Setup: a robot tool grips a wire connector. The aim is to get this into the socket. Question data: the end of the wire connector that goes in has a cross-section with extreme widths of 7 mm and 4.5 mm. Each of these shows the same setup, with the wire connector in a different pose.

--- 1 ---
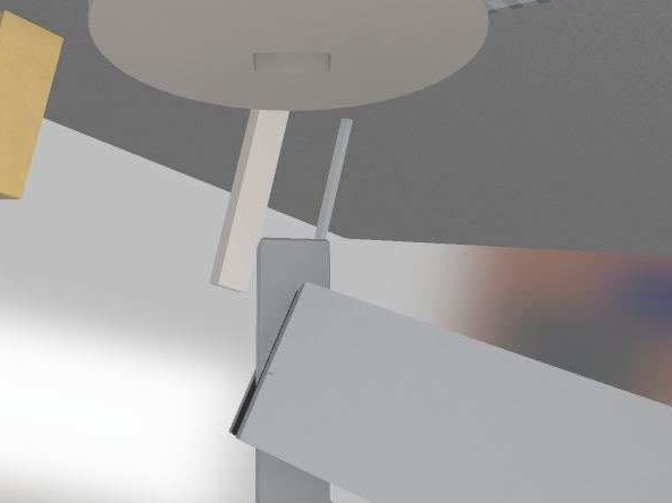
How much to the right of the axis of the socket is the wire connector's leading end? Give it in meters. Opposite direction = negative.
0.0001
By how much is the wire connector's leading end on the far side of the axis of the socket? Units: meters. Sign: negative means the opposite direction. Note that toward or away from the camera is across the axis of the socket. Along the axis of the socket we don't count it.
0.0041
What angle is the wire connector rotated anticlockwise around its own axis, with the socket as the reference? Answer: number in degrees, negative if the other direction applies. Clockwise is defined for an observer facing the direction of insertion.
-8
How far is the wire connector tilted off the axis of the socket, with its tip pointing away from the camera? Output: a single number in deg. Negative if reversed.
3
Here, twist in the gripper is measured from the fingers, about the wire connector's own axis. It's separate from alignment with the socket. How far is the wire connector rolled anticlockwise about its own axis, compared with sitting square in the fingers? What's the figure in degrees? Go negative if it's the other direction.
0
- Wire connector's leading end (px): (292, 242)

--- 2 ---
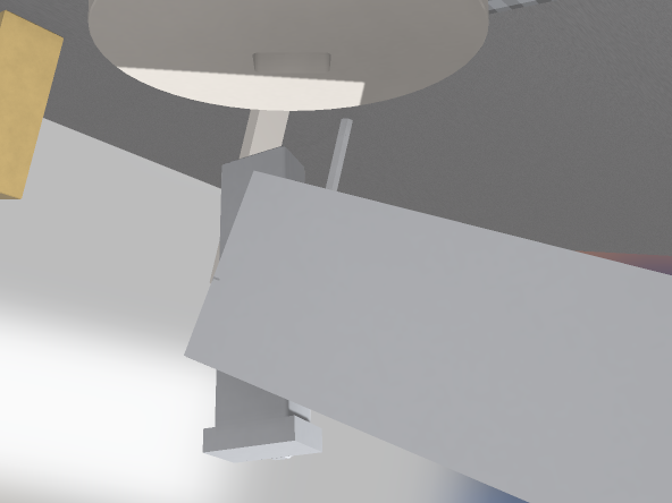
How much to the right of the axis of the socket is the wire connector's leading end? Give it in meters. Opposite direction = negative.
-0.0028
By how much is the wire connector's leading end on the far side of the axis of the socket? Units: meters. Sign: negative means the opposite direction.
-0.0001
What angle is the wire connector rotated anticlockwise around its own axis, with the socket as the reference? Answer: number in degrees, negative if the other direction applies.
27
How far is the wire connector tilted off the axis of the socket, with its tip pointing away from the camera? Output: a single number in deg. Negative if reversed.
18
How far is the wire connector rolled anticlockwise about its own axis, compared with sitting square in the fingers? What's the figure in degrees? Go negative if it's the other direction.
27
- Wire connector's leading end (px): (263, 164)

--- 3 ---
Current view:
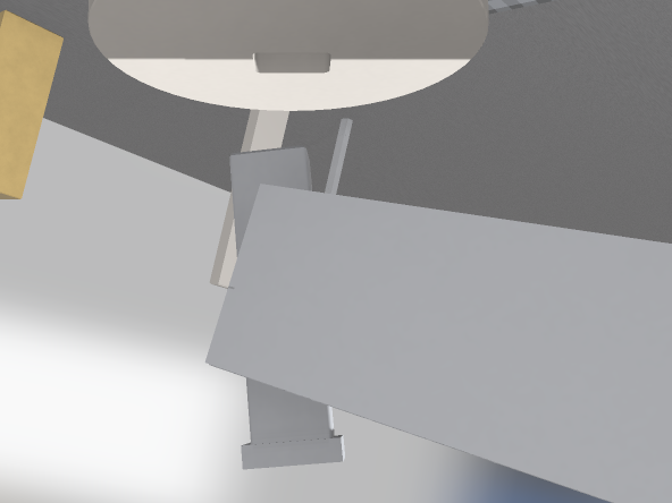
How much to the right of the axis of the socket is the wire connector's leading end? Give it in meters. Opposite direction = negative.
-0.0021
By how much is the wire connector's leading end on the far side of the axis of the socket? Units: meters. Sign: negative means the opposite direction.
-0.0035
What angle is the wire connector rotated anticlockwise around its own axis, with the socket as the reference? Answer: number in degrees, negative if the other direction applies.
6
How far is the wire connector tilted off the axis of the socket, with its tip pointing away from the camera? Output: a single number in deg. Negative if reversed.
3
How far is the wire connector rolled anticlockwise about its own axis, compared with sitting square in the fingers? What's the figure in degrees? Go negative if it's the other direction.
0
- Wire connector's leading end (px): (270, 155)

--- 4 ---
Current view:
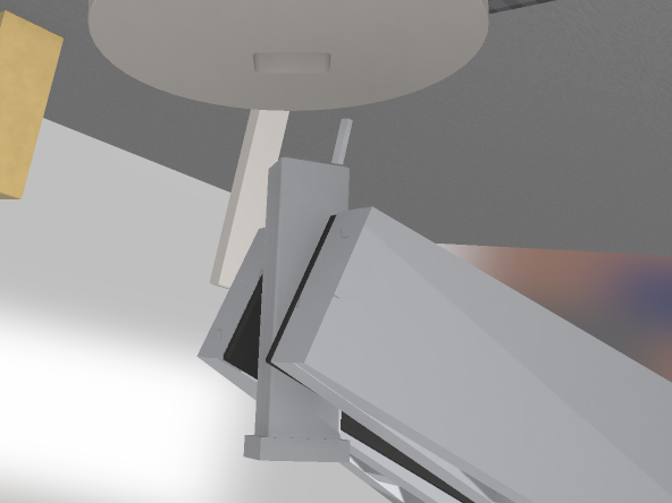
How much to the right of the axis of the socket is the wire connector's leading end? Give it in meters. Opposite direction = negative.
0.0016
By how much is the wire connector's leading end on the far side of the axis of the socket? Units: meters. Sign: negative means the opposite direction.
0.0000
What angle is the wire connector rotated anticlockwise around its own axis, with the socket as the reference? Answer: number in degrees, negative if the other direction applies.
-20
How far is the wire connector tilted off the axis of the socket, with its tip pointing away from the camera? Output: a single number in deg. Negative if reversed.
3
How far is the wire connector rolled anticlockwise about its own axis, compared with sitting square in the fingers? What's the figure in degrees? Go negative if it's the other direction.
15
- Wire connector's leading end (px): (308, 166)

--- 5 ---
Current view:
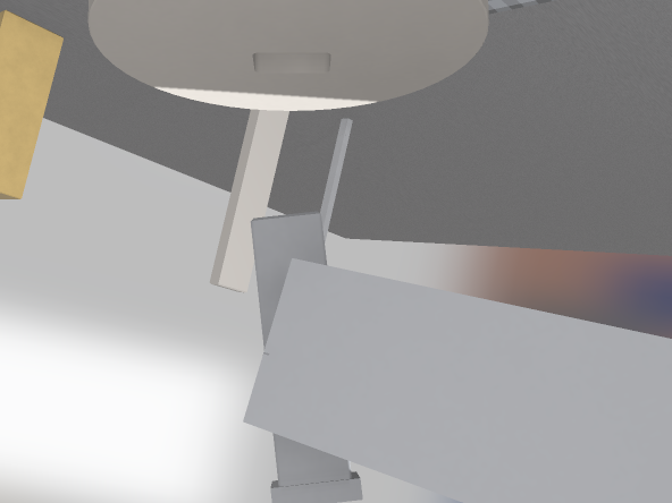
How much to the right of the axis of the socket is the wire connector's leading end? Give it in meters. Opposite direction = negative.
-0.0006
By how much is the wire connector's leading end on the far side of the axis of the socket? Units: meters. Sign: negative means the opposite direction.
0.0033
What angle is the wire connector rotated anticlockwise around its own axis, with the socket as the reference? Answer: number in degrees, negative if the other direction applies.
0
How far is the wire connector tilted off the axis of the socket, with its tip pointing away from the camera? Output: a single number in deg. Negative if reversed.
0
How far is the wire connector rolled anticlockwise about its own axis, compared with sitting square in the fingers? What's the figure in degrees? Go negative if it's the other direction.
0
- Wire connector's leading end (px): (285, 218)

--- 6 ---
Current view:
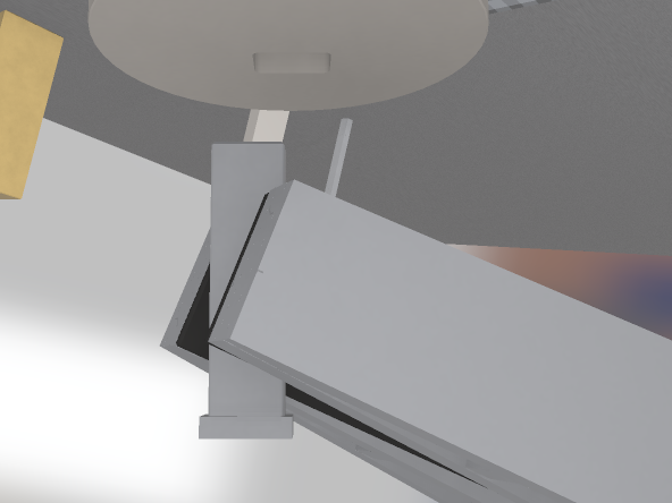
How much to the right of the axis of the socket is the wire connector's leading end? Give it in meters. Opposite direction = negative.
-0.0041
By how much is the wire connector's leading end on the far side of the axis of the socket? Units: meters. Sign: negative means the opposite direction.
0.0006
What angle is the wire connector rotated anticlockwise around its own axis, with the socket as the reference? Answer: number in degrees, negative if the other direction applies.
1
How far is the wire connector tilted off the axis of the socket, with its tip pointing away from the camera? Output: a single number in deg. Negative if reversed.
0
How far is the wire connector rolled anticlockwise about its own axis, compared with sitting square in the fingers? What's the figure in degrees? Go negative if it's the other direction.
28
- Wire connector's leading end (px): (249, 147)

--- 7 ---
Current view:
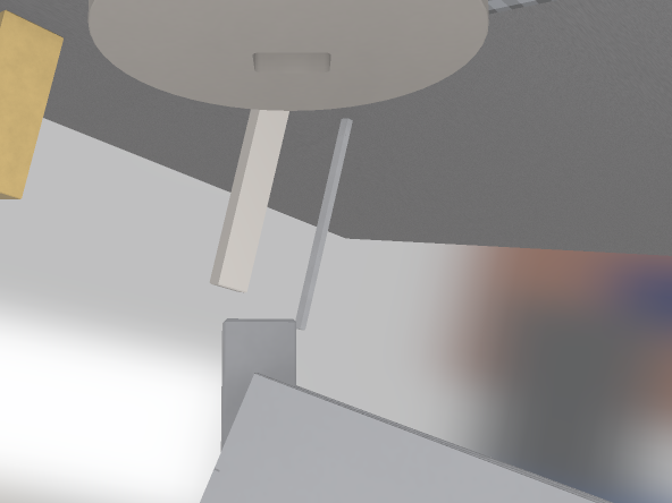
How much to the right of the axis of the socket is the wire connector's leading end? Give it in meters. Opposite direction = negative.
-0.0032
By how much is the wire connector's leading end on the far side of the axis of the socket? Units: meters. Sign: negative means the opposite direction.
0.0027
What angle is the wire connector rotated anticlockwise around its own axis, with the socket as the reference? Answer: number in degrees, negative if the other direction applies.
-8
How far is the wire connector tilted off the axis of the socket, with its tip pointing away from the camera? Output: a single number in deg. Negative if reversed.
-1
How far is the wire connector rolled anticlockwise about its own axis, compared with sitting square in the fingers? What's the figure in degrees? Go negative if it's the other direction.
-8
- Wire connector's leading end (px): (258, 319)

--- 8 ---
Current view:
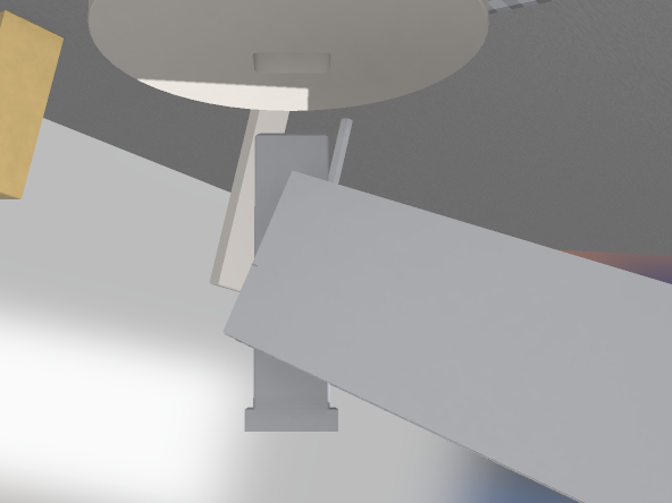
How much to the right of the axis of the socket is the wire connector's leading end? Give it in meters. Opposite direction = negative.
0.0000
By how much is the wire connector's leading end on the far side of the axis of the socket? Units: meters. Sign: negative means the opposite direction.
0.0000
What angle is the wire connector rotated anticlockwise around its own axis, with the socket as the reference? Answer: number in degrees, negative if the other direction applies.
0
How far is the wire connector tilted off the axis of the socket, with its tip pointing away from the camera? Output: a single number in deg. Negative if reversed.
0
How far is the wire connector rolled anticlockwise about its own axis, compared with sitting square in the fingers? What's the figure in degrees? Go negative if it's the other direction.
0
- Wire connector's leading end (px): (291, 139)
